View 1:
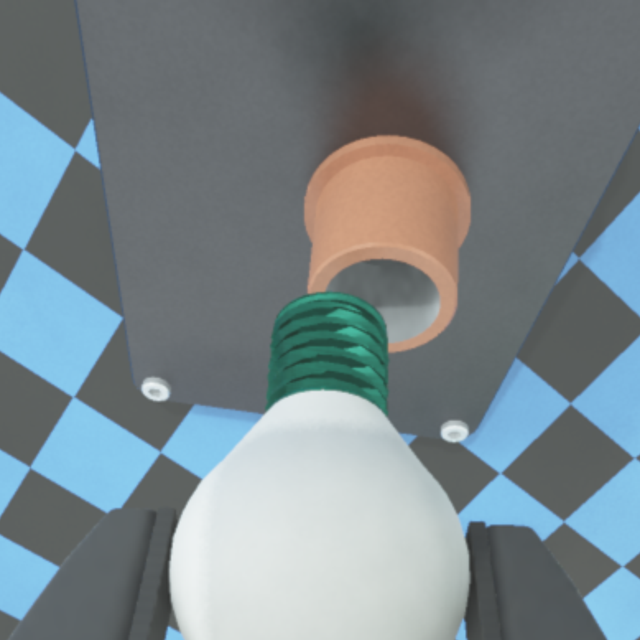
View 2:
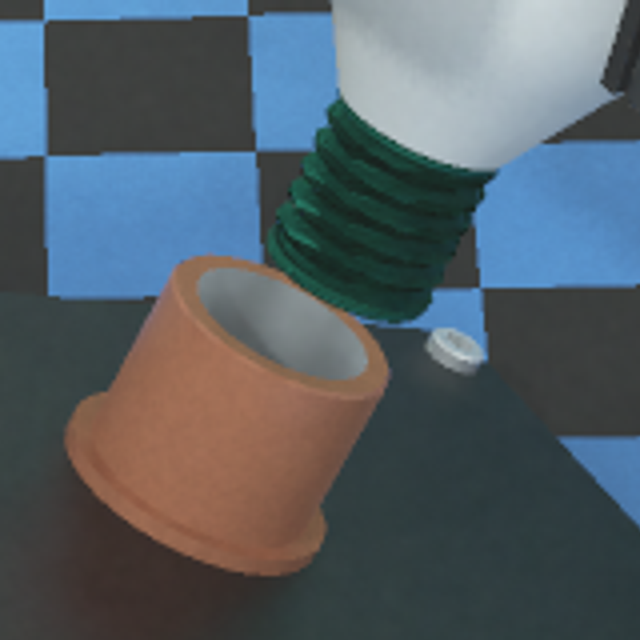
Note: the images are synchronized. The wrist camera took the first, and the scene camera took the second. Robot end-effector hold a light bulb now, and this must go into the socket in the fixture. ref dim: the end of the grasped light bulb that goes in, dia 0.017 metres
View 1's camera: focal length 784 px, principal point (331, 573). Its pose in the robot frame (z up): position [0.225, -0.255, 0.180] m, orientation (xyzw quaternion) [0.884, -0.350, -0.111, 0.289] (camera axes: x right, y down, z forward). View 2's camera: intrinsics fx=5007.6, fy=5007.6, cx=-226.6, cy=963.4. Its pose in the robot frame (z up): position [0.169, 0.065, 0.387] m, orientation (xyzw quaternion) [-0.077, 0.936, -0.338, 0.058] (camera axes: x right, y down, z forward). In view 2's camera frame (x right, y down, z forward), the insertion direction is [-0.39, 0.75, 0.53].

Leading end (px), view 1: (330, 331)
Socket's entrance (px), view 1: (381, 303)
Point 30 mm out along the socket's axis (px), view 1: (372, 469)
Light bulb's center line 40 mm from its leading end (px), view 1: (319, 587)
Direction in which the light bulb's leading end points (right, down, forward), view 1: [0.03, -0.91, 0.41]
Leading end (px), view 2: (343, 277)
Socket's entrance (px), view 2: (282, 323)
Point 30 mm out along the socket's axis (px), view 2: (427, 57)
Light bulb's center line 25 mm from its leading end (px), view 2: (461, 43)
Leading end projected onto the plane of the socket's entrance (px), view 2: (292, 369)
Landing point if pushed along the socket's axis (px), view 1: (335, 275)
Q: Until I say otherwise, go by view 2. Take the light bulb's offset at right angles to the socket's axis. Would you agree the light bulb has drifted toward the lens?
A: Yes
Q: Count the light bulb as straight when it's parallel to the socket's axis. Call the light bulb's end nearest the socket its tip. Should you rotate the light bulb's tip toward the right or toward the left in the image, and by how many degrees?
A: Toward the left, 2°
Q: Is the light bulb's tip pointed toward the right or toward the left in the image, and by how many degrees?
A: Toward the right, 2°
